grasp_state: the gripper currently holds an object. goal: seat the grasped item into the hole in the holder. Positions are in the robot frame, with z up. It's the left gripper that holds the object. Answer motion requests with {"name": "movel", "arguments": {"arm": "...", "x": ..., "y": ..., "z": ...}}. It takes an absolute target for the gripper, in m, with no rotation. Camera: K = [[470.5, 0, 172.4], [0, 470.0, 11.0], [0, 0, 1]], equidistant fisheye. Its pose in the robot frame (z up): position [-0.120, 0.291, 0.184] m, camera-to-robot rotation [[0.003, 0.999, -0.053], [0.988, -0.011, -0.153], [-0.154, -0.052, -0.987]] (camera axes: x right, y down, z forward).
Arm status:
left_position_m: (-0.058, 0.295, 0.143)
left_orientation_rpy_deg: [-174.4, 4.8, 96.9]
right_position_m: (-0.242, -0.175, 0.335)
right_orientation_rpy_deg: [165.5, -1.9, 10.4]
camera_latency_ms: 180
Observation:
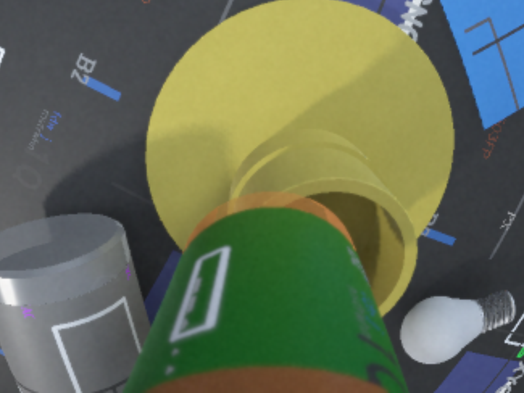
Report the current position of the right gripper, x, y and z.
(-0.242, -0.175, 0.335)
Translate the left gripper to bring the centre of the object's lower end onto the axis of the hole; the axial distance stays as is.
{"name": "movel", "arguments": {"arm": "left", "x": -0.053, "y": 0.312, "z": 0.143}}
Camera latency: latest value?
180 ms
